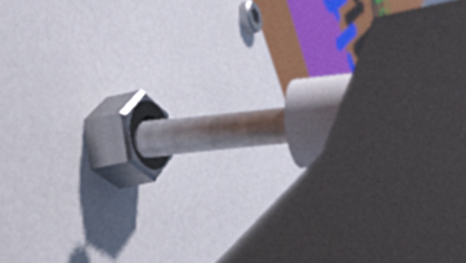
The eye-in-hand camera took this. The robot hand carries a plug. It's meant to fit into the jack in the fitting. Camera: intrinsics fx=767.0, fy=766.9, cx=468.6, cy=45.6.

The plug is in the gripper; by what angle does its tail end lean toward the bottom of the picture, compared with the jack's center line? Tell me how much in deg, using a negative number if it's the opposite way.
+5.6
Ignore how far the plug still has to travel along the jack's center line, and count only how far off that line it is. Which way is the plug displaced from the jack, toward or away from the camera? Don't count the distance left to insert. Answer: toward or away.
toward
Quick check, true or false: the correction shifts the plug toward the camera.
False
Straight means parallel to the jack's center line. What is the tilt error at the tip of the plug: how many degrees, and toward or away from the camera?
3.7° toward the camera
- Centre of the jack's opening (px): [151, 134]
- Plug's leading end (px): [140, 139]
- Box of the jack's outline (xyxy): [139, 115, 162, 154]
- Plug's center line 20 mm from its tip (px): [316, 121]
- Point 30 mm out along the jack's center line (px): [394, 84]
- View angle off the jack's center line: 58.8 degrees
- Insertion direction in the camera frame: [-0.97, 0.20, 0.14]
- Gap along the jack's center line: 2 mm
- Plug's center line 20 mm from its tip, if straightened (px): [310, 104]
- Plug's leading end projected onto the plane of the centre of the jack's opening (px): [127, 142]
